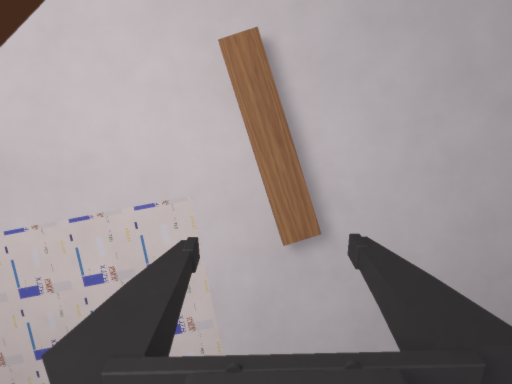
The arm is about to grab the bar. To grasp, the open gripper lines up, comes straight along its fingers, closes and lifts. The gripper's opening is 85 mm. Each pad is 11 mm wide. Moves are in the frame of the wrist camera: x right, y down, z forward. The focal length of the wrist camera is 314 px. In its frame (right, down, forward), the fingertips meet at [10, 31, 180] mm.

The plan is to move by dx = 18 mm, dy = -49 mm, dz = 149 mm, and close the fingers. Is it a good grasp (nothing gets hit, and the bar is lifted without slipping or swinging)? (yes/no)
yes
